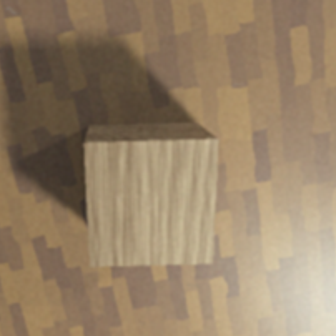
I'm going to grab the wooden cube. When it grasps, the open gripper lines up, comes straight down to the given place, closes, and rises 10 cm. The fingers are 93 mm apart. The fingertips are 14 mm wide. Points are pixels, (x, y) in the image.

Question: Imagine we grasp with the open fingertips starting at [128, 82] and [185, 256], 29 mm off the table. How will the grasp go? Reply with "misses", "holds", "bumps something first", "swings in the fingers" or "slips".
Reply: holds
